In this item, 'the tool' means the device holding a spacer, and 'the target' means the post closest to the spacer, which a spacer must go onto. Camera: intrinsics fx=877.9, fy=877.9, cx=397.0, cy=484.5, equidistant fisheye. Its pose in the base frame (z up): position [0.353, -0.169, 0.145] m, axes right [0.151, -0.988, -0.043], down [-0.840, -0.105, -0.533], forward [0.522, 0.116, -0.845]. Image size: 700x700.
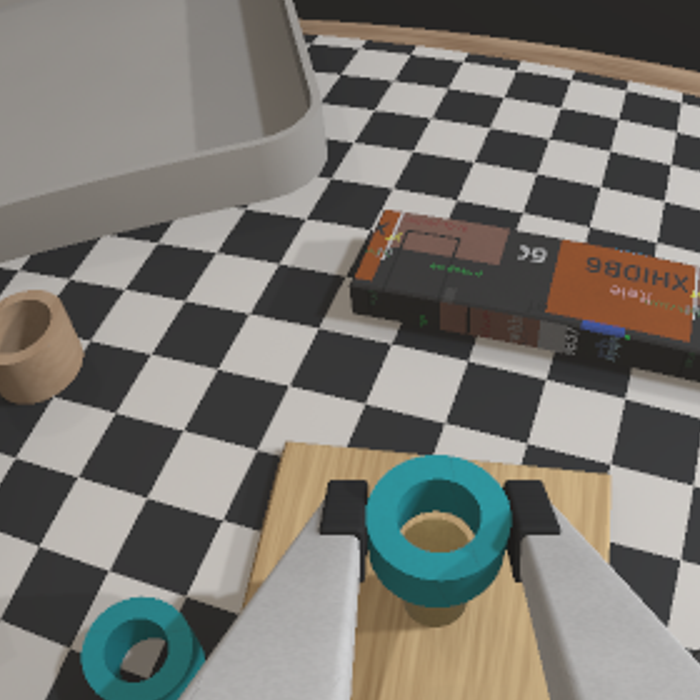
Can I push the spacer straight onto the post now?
No. Swing the spacer's top 2° left, pivoting on its bottom. Move the spacer 3.7 mm away from the camera. Then push it straight on.

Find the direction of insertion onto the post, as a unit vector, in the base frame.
[0.00, 0.00, -1.00]

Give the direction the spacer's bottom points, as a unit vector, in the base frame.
[-0.01, 0.04, -1.00]

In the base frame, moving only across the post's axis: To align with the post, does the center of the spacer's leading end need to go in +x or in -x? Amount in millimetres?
3.6 mm +x
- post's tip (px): (434, 549)
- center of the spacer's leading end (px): (436, 546)
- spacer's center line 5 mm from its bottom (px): (437, 529)
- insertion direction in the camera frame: [0.04, 0.53, 0.85]
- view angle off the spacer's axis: 28°
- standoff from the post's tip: 8.1 mm
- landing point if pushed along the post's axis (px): (436, 570)
